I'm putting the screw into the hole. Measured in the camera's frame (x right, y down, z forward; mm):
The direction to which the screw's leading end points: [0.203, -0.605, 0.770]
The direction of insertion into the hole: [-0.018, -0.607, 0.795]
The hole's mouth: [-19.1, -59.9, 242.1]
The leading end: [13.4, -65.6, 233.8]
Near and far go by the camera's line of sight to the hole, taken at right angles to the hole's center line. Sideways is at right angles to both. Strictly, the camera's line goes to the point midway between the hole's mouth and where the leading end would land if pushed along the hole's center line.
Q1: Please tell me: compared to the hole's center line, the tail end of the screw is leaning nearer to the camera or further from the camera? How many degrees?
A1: Further, 1°
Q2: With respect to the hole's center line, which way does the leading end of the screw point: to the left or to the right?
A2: Right
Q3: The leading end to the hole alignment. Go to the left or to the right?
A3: Left
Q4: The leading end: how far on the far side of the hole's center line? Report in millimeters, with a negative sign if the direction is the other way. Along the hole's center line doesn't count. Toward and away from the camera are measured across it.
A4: -9.2
